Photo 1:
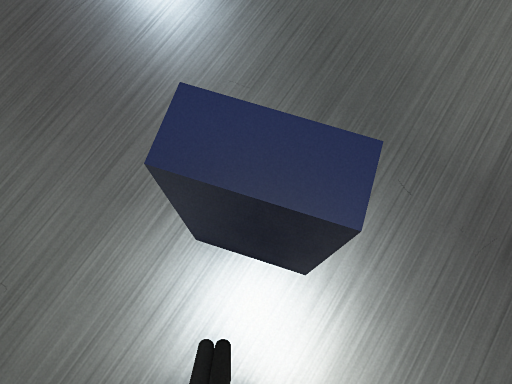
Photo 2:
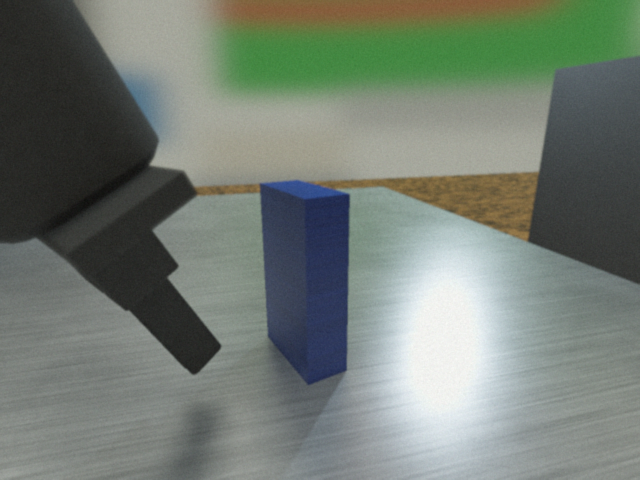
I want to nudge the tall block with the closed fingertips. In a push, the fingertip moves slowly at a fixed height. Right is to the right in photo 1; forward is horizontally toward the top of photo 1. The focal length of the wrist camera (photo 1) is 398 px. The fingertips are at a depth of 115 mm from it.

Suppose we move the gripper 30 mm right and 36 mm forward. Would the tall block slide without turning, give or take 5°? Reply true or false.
false
